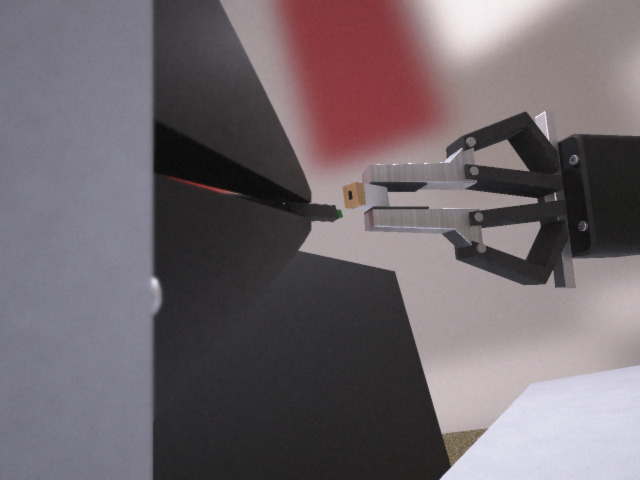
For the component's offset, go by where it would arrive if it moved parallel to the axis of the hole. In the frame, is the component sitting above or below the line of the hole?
Below
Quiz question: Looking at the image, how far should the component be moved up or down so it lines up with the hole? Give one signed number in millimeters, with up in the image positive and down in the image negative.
+8.8 mm
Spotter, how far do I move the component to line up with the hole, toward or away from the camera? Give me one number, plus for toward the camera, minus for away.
-2.4 mm
